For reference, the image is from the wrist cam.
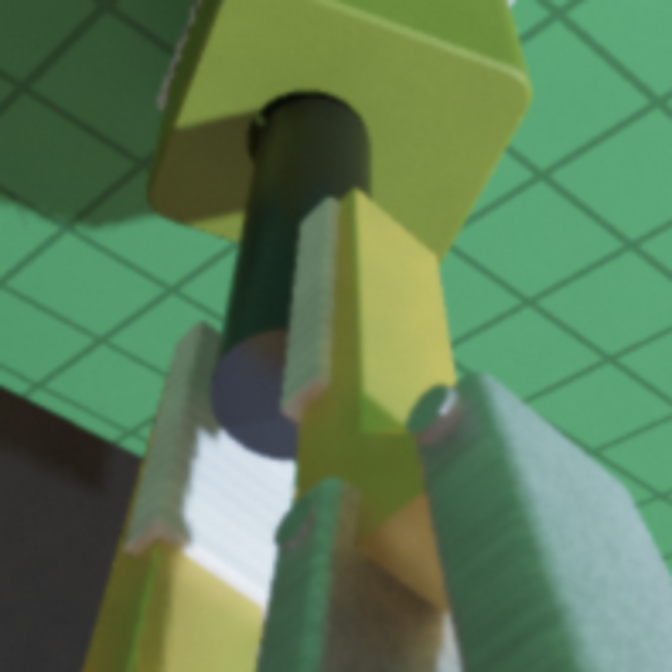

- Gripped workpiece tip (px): (314, 150)
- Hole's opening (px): (307, 143)
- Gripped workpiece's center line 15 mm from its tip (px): (310, 190)
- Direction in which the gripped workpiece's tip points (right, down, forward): [0.00, -0.47, 0.89]
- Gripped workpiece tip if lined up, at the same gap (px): (307, 147)
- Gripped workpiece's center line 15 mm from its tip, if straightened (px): (313, 202)
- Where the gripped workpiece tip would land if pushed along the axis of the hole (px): (314, 145)
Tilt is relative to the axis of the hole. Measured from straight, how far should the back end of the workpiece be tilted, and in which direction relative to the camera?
8°, away from the camera
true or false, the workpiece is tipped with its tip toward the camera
false
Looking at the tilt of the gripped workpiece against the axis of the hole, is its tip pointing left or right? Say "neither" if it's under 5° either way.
neither
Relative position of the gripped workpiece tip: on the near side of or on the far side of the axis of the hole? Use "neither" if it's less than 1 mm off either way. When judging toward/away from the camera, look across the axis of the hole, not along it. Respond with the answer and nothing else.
neither
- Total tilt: 8°
